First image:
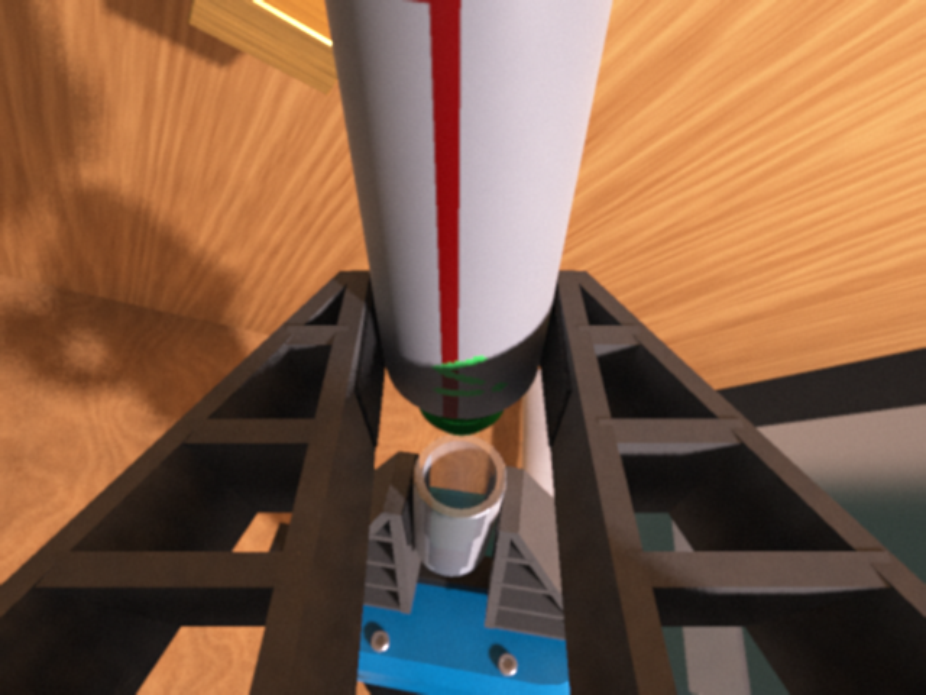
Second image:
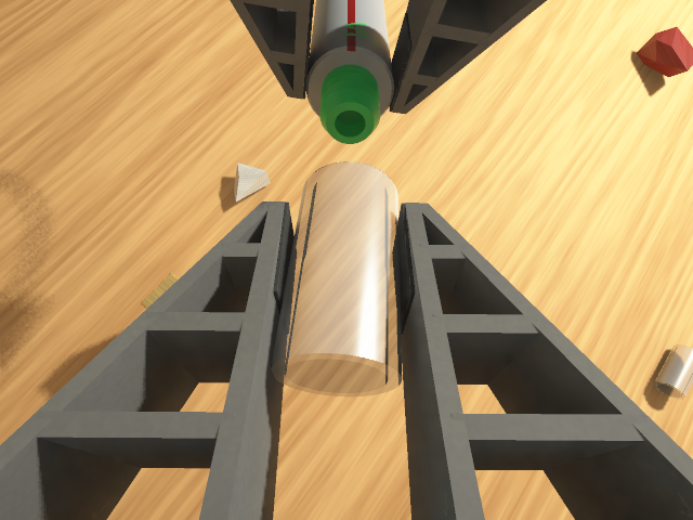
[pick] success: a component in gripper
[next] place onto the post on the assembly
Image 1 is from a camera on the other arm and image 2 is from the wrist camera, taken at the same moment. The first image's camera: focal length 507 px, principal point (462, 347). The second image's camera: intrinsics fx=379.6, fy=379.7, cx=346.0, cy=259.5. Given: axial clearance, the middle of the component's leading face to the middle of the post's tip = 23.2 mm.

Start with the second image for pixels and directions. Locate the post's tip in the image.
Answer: (350, 124)
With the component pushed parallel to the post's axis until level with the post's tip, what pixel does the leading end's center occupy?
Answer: (350, 124)
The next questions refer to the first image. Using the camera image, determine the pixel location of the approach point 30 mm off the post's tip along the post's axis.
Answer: (460, 488)
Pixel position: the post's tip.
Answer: (461, 406)
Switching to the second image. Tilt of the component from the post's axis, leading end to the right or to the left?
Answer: Right
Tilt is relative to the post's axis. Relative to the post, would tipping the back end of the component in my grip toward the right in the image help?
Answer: Yes
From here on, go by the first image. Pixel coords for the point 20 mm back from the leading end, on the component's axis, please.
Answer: (454, 513)
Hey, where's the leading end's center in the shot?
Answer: (460, 473)
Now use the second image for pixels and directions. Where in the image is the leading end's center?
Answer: (350, 198)
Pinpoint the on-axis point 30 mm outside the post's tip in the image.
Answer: (350, 225)
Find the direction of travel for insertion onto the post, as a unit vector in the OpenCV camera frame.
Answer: [0.00, -0.82, 0.58]
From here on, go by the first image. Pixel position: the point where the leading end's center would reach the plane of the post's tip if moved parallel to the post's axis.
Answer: (461, 406)
